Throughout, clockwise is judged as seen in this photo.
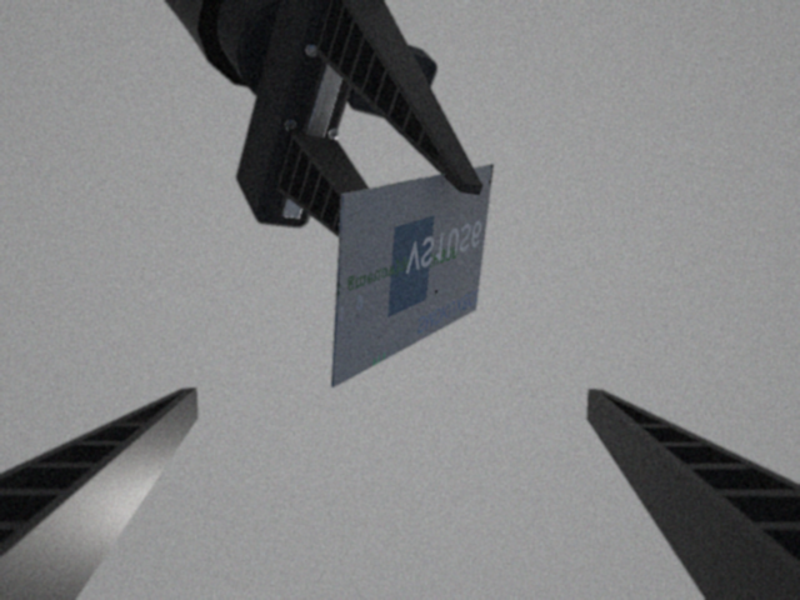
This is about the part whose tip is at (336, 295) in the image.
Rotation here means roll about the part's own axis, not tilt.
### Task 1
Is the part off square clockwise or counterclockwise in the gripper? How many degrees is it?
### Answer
Counterclockwise, 18°
